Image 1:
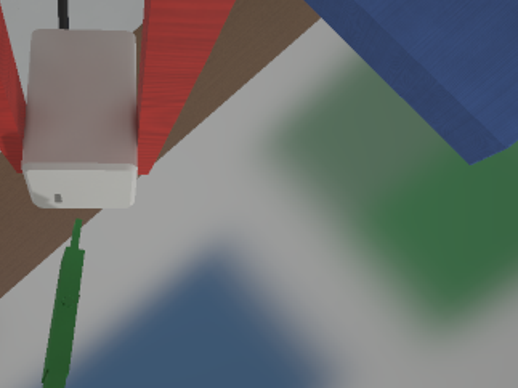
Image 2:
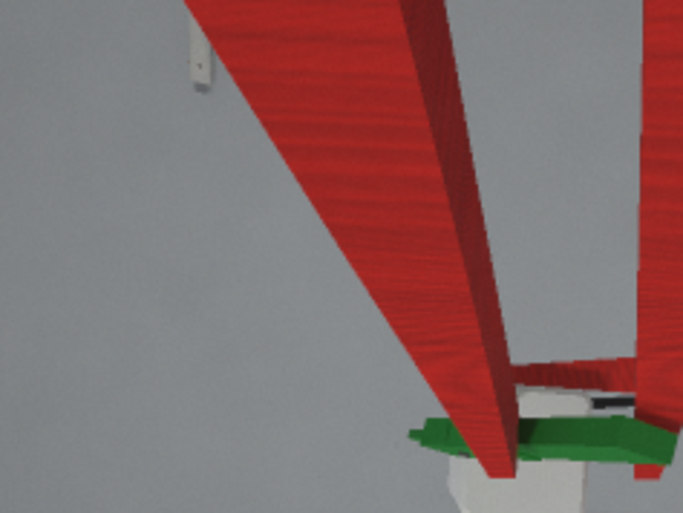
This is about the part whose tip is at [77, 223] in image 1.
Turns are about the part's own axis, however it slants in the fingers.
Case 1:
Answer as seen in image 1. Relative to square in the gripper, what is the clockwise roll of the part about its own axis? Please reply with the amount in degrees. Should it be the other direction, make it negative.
+16
